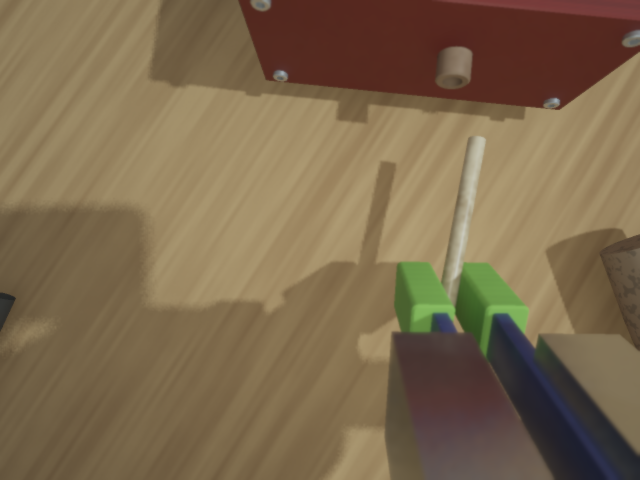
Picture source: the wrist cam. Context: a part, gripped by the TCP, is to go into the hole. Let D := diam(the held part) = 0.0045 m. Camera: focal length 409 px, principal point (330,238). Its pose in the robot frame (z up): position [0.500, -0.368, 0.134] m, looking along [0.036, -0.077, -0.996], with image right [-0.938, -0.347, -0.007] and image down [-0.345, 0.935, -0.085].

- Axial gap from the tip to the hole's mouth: 12.0 mm
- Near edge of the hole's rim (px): (452,77)
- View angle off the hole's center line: 64°

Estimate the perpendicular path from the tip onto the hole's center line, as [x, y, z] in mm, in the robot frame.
[8.9, 2.2, 6.0]

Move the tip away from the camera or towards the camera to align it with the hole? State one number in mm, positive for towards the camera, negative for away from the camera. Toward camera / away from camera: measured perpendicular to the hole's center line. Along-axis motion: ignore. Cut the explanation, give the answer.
8.3

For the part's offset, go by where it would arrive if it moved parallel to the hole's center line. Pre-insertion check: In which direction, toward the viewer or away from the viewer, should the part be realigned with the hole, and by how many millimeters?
Toward the viewer, 8.3 mm

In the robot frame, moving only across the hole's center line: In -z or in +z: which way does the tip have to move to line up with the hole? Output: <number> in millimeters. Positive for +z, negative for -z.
6.0
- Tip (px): (476,139)

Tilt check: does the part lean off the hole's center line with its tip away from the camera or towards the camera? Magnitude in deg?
Away, 2°

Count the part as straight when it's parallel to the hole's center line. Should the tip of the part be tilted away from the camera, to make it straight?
No

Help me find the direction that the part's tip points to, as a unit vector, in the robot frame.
[0.14, -0.99, -0.01]
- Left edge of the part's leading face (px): (468,138)
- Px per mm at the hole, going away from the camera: 1.9
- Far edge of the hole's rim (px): (452,86)

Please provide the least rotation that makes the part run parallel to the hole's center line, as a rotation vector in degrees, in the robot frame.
[-1, 0, 6]

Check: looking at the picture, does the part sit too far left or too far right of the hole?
Too far right

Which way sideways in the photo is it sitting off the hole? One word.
right

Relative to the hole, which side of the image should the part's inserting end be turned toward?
Left
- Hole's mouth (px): (452,81)

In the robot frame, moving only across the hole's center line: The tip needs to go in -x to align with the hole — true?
No
